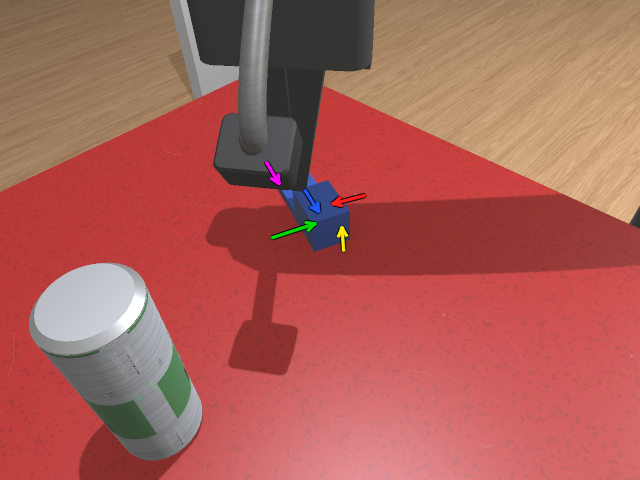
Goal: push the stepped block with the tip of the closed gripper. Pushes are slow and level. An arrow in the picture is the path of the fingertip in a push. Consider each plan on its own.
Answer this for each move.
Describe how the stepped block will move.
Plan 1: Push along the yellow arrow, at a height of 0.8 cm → It slides, and turns counterclockwise by about 10° (seen from above).
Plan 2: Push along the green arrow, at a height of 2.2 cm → It slides, and turns counterclockwise by about 15° (seen from above).
